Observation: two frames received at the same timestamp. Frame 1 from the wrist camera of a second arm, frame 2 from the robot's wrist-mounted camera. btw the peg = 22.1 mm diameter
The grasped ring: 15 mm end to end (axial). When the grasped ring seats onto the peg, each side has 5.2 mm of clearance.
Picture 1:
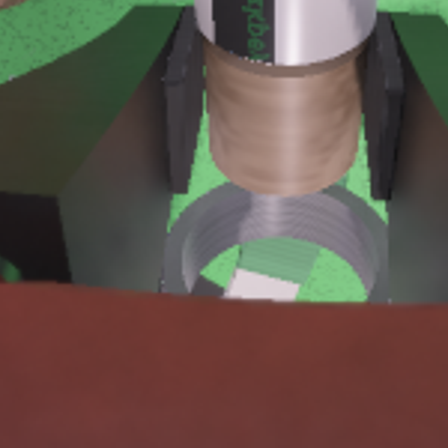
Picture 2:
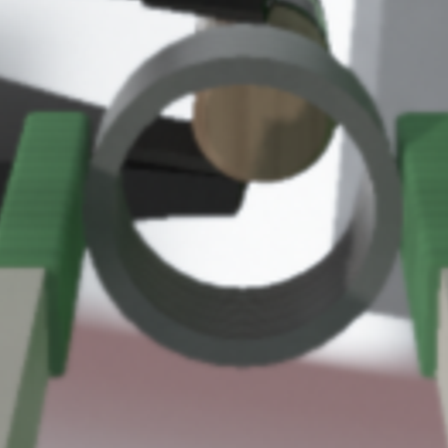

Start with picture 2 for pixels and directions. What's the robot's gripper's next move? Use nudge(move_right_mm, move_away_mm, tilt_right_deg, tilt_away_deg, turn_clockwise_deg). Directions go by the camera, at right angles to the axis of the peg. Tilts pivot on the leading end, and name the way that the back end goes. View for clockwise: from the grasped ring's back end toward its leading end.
nudge(3.4, 0.4, 0, 0, 0)
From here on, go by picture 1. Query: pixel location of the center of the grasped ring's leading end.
(279, 256)
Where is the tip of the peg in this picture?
(283, 151)
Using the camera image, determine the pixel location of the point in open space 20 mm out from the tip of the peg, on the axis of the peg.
(281, 236)
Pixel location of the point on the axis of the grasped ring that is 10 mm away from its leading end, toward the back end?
(278, 291)
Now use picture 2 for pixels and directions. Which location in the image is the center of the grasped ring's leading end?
(242, 168)
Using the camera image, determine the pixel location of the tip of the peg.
(265, 117)
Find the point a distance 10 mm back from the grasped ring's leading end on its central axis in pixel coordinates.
(242, 197)
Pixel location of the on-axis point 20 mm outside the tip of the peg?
(268, 167)
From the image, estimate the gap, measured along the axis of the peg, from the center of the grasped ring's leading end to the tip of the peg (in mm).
21.2 mm
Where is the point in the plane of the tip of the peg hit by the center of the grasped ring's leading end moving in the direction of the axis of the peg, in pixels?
(242, 115)
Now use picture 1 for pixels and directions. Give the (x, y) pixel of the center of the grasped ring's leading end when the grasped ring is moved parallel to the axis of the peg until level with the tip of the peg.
(282, 167)
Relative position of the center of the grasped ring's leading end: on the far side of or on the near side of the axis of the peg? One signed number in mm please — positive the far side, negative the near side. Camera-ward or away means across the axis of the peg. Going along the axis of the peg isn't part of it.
-3.5
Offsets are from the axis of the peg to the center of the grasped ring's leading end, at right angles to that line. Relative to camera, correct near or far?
Far
